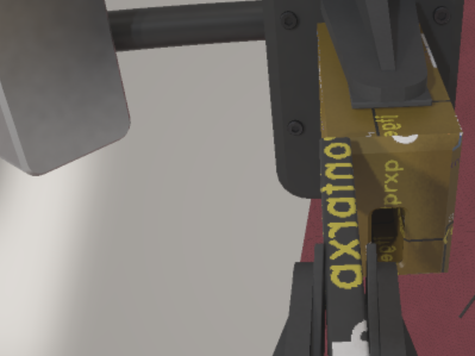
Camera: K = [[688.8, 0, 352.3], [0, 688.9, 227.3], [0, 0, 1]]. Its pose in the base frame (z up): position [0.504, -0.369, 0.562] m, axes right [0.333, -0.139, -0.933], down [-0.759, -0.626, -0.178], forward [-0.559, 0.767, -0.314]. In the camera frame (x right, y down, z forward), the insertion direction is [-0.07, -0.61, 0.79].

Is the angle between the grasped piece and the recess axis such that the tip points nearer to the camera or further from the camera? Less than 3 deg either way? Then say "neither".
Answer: nearer
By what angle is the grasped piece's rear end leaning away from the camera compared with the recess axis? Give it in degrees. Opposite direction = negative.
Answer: 7
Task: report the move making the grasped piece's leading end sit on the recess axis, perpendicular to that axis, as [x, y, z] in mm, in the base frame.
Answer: [-15.6, -1.2, -17.5]
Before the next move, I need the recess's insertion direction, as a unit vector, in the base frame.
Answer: [0.00, 1.00, -0.07]
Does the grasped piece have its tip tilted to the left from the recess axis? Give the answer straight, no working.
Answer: no
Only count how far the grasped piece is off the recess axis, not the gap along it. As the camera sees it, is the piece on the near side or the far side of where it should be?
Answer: the near side
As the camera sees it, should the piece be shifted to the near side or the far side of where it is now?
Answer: the far side
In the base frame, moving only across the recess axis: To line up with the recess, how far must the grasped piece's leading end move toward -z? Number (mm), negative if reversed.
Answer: 17.5
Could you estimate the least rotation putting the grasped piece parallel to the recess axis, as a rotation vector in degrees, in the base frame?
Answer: [-2, 1, 7]
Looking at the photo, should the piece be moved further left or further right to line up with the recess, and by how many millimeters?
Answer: Further right, 8.6 mm
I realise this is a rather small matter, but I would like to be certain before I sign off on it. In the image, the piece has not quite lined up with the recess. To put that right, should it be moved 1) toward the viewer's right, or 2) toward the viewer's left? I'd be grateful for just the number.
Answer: 1
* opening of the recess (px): (388, 239)
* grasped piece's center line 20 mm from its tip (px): (339, 237)
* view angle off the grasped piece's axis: 40 deg
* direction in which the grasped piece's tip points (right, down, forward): [-0.06, -0.71, 0.70]
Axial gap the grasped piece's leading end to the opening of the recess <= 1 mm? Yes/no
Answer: yes
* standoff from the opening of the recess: 1.0 mm
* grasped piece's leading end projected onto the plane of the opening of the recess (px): (334, 161)
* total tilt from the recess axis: 8 deg
